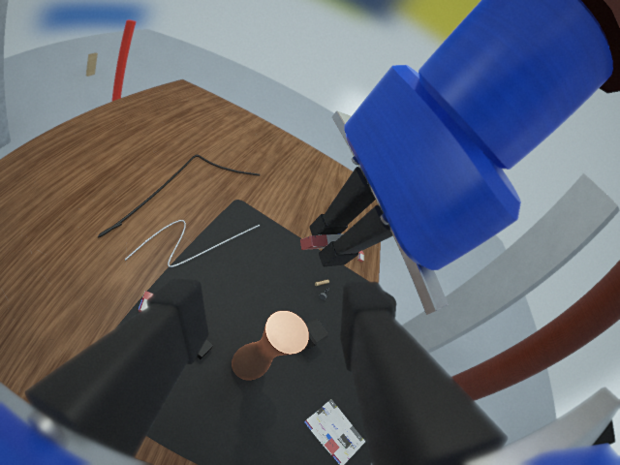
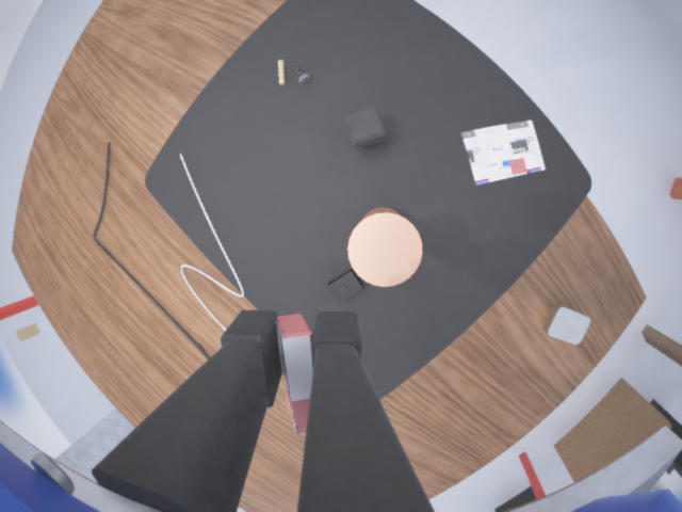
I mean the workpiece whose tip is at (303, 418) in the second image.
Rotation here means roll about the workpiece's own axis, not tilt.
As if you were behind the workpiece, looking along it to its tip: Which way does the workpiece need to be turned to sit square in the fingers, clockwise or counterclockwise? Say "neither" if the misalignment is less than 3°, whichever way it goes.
Clockwise
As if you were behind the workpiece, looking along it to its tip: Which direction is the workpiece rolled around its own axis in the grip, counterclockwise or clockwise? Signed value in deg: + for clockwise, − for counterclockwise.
-18
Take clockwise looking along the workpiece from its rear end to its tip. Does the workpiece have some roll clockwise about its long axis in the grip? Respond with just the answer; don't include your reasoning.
No
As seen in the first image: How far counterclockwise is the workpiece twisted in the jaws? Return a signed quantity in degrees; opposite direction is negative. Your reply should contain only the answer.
-18
